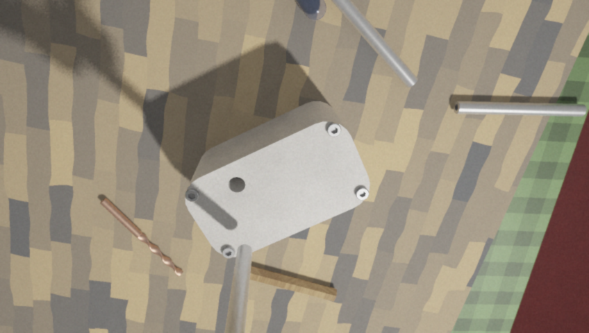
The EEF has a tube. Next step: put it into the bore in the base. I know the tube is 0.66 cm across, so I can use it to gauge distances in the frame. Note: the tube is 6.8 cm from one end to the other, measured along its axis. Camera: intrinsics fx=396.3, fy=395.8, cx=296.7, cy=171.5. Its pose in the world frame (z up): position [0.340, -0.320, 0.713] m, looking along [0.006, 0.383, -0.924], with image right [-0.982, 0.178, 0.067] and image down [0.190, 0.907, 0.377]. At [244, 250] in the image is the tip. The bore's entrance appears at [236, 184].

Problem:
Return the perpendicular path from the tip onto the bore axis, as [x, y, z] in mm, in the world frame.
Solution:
[-2.0, -26.6, 0.0]

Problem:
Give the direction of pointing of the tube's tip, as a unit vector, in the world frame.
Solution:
[-0.01, 0.00, -1.00]

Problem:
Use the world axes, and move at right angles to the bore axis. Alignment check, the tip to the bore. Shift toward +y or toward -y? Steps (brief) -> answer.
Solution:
Move to the right ≈ -7.1 mm, along [-0.94, 0.34, 0.00]
Move further from the camera ≈ -25.7 mm, along [0.34, 0.94, 0.00]
y: -7.1 × 0.34 + -25.7 × 0.94 = -26.6 mm
Final answer: -y

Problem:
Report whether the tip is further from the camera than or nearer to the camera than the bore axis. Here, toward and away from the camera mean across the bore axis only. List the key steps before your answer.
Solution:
Tip at [244, 250], bore at [236, 184]
Gap along the axis ≈ 11.1 mm
Pushed straight in, it lands at [246, 237]
Its miss has a component of 50.9 px further from the camera
Scale that way ≈ 1.98 px/mm
Offset = 50.9 / 1.98 = 25.7 mm
Final answer: Further

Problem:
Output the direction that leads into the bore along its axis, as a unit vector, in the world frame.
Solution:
[0.00, 0.00, -1.00]

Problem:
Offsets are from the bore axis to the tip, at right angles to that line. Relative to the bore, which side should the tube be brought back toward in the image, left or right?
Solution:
Left

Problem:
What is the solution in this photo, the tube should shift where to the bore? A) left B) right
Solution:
A

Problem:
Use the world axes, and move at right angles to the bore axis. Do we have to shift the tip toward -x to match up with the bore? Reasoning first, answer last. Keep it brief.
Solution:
Move to the right ≈ -7.1 mm, along [-0.94, 0.34, 0.00]
Move further from the camera ≈ -25.7 mm, along [0.34, 0.94, 0.00]
x: -7.1 × -0.94 + -25.7 × 0.34 = -2.1 mm
Final answer: Yes
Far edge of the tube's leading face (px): [243, 256]
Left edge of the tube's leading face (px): [237, 249]
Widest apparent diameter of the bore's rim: 17 px
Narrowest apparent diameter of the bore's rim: 15 px
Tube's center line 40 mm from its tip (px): [236, 316]
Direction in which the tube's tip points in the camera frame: [-0.05, -0.38, 0.92]
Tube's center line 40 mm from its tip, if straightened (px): [238, 316]
